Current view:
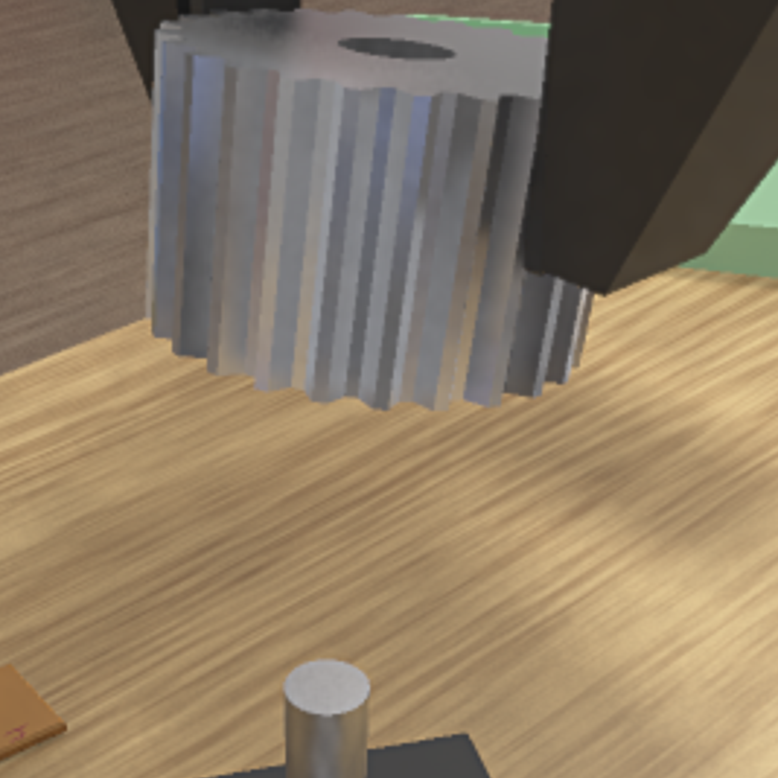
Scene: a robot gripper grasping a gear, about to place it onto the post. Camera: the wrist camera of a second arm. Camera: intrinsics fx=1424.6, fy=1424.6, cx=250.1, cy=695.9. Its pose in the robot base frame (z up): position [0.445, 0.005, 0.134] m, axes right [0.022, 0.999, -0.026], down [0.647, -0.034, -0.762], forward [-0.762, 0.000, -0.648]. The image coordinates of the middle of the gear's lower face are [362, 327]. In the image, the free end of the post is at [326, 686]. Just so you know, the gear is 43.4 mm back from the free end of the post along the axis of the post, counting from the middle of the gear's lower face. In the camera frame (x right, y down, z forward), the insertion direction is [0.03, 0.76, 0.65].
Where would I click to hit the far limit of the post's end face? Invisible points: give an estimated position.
[327, 659]
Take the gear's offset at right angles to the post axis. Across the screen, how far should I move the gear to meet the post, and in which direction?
2.9 mm to the left
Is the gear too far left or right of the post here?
right
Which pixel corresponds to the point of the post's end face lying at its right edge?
[369, 687]
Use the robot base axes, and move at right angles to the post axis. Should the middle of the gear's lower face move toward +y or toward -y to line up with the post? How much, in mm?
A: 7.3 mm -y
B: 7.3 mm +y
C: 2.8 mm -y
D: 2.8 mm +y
C
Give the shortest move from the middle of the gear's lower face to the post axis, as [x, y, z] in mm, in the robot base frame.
[-1.3, -2.8, 0.0]
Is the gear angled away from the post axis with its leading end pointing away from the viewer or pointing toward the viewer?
Toward
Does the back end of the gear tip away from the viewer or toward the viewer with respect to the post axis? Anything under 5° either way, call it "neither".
Away
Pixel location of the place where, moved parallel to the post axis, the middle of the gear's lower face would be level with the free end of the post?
[352, 693]
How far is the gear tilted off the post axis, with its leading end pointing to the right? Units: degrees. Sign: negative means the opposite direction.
-5
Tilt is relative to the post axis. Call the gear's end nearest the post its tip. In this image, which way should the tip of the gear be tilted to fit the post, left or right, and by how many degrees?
Right, 5 degrees
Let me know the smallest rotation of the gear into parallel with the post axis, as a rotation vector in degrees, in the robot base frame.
[6, 7, 0]
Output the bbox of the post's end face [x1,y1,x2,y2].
[284, 660, 369, 714]
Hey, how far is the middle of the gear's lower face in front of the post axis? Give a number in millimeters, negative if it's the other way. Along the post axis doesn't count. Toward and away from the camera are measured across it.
1.0
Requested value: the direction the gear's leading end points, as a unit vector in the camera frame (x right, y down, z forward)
[-0.08, 0.83, 0.55]
